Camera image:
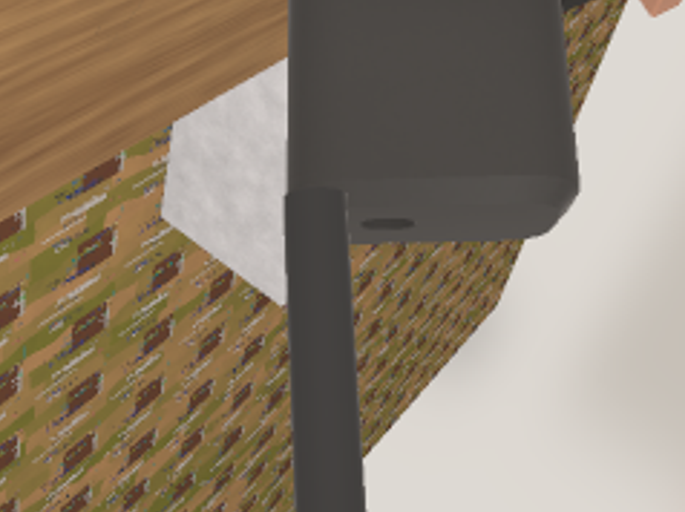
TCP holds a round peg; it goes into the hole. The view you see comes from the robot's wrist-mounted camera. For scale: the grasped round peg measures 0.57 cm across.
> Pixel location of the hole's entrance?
[387, 224]
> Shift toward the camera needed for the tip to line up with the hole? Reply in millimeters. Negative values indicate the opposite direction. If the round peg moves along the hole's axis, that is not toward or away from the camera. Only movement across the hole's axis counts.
-25.9
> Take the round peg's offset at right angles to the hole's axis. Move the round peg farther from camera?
Yes
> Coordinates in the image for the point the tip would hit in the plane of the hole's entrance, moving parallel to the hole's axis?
[314, 163]
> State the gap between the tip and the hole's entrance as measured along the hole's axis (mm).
3.0 mm
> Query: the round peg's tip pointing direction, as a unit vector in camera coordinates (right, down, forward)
[-0.06, -0.92, 0.39]
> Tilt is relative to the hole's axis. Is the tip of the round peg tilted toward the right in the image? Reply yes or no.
no
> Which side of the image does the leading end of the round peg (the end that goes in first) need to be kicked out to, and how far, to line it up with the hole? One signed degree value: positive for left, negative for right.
-3°
